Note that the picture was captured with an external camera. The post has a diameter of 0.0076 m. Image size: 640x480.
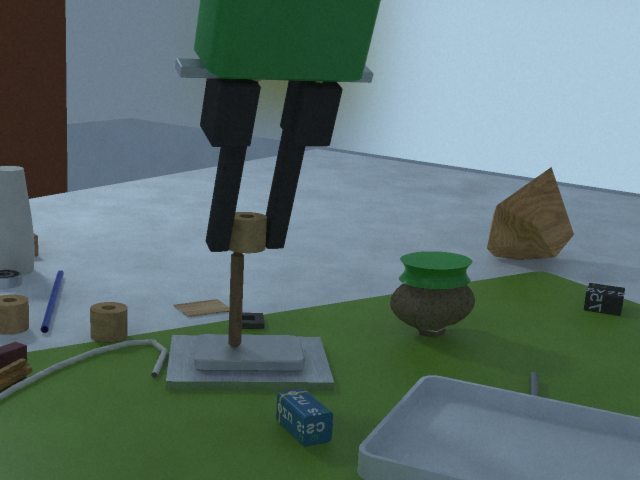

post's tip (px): (237, 252)
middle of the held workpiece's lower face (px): (245, 248)
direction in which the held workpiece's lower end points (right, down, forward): [-0.06, 0.97, 0.23]
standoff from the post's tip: 2.5 mm
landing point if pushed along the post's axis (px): (245, 252)
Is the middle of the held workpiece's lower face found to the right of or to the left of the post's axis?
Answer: right
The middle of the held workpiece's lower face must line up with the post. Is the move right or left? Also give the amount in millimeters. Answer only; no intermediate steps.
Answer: 4.4 mm left
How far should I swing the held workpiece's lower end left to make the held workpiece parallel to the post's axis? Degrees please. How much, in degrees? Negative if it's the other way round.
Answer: 0
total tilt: 1°
